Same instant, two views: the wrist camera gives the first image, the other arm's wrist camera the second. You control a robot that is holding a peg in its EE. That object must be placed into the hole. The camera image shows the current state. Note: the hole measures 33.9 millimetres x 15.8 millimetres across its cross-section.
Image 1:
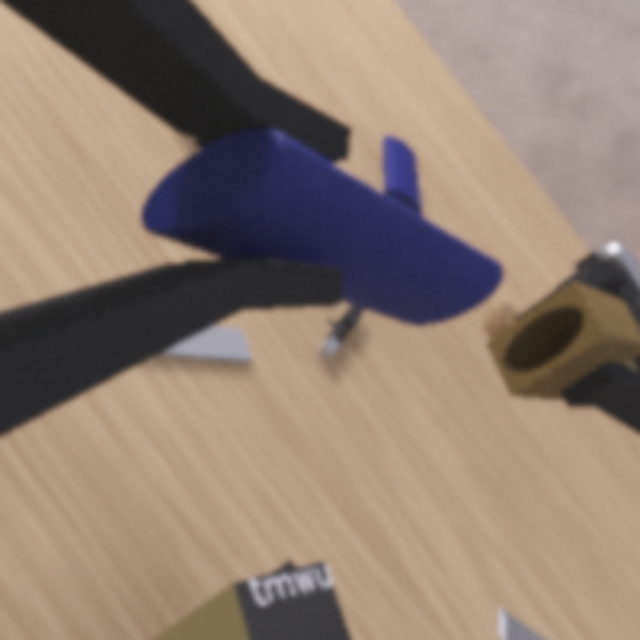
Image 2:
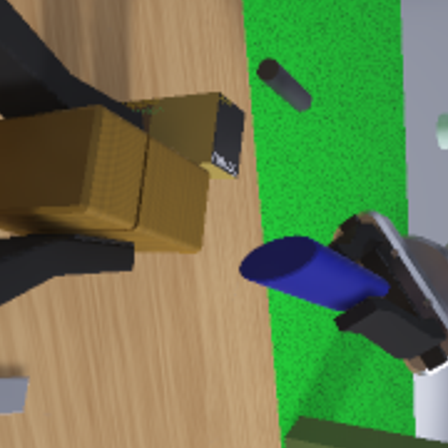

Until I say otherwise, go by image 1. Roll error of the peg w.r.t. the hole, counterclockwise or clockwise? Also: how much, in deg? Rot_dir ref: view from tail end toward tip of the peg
15° clockwise
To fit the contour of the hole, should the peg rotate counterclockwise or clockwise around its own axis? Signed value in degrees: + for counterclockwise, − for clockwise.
+15
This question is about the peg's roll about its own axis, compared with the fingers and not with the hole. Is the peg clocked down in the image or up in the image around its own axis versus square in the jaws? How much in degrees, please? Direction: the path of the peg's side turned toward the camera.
18° up
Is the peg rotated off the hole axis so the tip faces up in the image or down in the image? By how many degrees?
5° down
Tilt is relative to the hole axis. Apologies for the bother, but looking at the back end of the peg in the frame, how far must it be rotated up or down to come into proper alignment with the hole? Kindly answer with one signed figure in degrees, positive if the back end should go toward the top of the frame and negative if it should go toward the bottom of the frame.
-5°
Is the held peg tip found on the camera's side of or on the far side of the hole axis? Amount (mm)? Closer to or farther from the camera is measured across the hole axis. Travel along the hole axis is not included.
6.5 mm to the camera's side
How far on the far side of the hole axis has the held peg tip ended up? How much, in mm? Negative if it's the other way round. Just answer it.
-6.5
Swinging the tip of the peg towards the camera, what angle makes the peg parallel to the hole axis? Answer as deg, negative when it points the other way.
+2
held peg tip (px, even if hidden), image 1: (448, 292)
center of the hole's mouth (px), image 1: (542, 339)
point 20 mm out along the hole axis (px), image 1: (512, 332)
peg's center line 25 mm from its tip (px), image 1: (390, 265)
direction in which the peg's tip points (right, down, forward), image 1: [0.48, 0.28, 0.83]
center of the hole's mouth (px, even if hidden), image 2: (143, 213)
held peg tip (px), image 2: (276, 258)
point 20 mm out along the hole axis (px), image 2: (184, 229)
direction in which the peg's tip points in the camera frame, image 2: [-0.52, -0.26, -0.81]
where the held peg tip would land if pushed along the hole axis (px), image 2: (171, 213)
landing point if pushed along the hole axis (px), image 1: (564, 324)
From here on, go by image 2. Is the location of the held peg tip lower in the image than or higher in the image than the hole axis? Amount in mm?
2.9 mm higher
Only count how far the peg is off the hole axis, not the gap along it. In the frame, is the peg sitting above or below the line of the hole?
Above
